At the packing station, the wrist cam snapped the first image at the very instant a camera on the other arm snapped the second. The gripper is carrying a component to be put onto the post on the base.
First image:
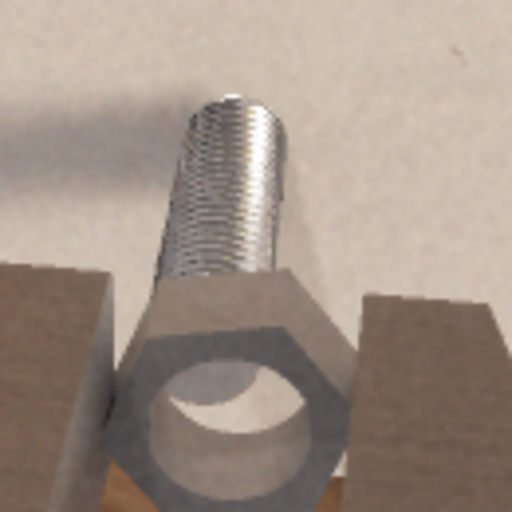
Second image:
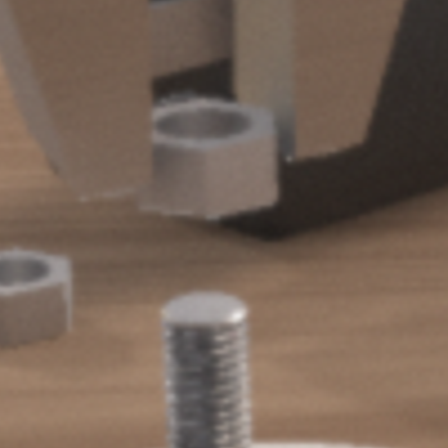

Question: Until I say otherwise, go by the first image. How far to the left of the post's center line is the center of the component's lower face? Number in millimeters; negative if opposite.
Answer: -1.6

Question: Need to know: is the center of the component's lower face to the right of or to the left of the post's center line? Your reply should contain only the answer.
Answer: Right

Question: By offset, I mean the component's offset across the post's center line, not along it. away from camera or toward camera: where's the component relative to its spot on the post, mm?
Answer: toward camera, 3.9 mm

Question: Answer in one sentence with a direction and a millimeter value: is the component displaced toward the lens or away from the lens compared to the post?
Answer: It is displaced 3.9 mm toward the lens.

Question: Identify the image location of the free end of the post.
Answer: [202, 355]

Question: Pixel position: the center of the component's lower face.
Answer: [237, 366]

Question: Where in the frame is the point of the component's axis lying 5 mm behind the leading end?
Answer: [229, 429]

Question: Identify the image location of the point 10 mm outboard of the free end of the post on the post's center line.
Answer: [183, 477]

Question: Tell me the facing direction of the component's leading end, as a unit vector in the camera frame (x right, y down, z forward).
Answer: [-0.03, -0.40, 0.92]

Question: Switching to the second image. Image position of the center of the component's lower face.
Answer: [206, 193]

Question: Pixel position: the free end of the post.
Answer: [204, 307]

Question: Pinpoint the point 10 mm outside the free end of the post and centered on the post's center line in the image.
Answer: [198, 171]

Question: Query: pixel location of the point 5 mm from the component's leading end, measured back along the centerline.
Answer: [203, 125]

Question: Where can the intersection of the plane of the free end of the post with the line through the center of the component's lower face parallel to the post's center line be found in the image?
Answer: [209, 285]

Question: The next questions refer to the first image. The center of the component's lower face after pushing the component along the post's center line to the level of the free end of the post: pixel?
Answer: [247, 287]
